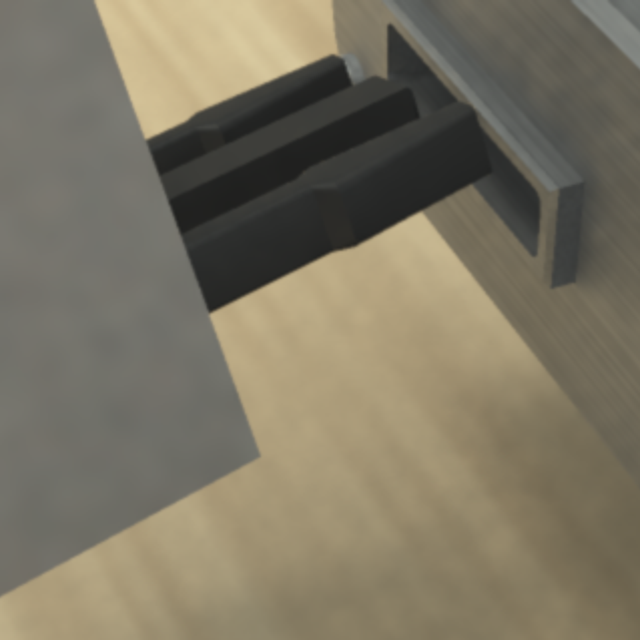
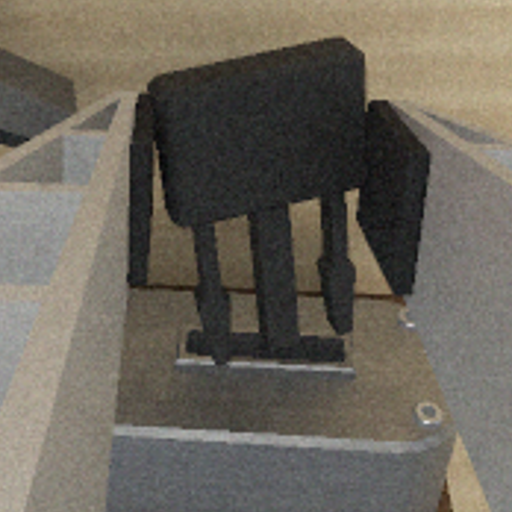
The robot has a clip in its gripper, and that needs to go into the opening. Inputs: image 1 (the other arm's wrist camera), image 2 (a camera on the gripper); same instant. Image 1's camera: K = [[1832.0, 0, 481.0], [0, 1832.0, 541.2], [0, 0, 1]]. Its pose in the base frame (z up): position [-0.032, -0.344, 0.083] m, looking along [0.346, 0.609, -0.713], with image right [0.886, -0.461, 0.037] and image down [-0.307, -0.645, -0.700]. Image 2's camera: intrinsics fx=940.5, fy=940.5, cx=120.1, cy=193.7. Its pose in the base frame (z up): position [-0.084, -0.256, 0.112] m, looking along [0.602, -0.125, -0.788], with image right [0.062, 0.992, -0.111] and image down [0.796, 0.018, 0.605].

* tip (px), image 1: [407, 110]
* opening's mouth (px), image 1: [458, 135]
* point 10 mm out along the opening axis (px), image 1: [319, 169]
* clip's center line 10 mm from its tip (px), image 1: [276, 173]
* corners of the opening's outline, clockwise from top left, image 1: [386, 18], [541, 196], [537, 263], [386, 82]
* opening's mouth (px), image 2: [264, 346]
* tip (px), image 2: [279, 340]
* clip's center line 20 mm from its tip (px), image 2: [268, 220]
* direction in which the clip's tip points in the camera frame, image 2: [0.15, 0.87, 0.46]
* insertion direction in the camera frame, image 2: [0.04, 0.80, 0.60]
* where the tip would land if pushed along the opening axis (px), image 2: [278, 354]
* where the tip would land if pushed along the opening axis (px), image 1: [446, 101]

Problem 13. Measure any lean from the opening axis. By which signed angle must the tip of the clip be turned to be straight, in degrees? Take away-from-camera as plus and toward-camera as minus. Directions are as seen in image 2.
+8°

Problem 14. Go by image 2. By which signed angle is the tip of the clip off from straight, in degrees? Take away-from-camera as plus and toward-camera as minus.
-8°

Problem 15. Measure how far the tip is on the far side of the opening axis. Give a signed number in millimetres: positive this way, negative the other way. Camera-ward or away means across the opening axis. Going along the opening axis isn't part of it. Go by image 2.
-1.3

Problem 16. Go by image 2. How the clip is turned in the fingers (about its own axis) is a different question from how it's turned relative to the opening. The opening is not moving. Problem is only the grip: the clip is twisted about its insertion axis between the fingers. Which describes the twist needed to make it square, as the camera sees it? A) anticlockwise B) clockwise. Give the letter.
B

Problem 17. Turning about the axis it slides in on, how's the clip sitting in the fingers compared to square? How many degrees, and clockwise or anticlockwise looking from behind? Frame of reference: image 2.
15 degrees anticlockwise

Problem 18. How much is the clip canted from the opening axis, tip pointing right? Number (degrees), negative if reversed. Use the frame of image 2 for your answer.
8

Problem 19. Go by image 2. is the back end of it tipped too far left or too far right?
left

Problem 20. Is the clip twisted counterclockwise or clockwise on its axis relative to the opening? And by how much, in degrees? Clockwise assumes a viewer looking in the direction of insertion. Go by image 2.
18 degrees counterclockwise

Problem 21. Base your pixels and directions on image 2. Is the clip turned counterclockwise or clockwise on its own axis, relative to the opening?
counterclockwise

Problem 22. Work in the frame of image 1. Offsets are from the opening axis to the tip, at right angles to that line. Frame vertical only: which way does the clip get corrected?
Toward the bottom

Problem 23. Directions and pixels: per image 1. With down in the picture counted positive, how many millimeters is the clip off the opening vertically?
-2.3 mm

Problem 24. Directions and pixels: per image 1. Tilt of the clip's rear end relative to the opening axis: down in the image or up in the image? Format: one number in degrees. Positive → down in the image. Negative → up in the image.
11
